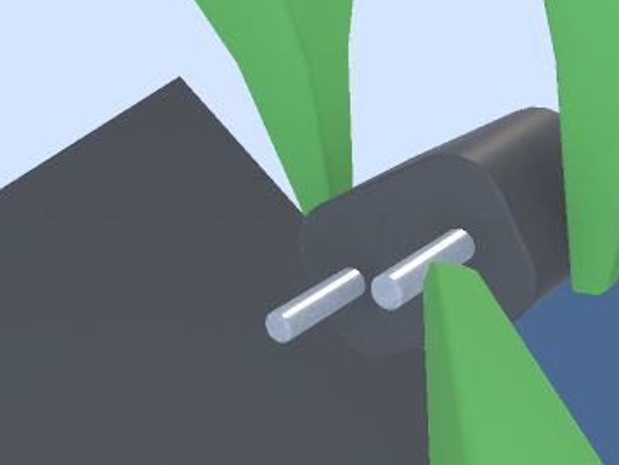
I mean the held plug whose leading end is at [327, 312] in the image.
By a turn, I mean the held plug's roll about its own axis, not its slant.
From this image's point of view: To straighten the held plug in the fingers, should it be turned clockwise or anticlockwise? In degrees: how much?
Clockwise, 24°

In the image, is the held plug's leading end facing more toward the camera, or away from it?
Toward
